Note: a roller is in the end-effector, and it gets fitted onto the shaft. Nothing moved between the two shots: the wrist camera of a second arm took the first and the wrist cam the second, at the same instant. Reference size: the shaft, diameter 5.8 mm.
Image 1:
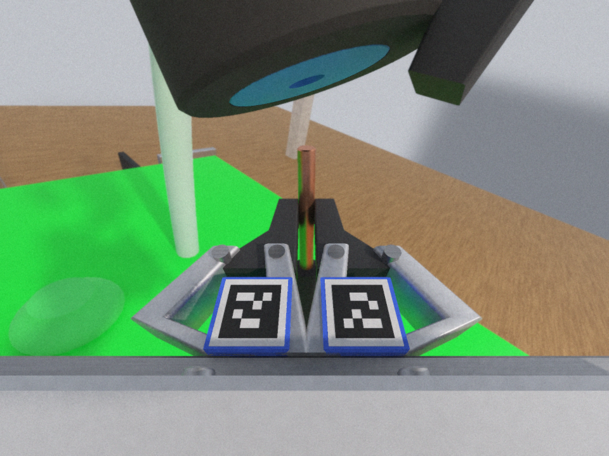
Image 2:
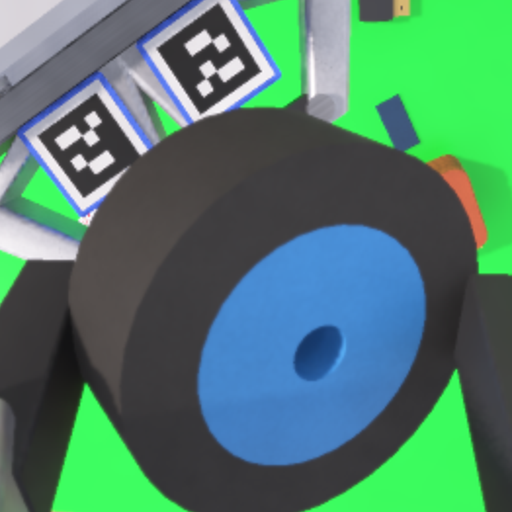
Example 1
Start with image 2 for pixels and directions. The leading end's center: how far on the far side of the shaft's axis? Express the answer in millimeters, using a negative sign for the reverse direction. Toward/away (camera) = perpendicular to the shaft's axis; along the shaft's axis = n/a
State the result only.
-24
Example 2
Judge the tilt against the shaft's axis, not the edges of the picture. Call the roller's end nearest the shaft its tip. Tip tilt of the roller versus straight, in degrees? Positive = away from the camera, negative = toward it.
-9°
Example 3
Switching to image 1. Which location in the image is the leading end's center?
(306, 81)
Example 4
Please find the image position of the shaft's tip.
(306, 147)
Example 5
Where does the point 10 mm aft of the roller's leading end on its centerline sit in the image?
(289, 13)
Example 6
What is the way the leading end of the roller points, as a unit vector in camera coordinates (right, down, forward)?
[0.27, 0.89, 0.37]
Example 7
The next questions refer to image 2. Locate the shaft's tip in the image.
(310, 352)
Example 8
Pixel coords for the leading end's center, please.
(243, 289)
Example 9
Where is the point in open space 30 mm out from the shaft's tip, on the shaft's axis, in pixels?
(360, 465)
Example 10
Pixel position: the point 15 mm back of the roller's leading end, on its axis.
(308, 343)
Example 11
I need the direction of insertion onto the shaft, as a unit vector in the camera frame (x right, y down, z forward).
[-0.17, -0.48, 0.86]
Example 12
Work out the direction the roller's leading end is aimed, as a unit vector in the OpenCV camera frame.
[-0.50, -0.45, 0.74]
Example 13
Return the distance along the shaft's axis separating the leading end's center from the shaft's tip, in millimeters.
19 mm
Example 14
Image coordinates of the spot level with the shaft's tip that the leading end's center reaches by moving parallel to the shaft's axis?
(226, 237)
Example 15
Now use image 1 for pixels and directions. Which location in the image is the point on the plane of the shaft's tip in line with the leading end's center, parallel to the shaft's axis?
(306, 180)
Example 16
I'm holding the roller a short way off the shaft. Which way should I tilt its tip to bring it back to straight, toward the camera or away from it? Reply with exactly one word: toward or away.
away
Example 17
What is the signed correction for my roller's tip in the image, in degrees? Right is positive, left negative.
-16°
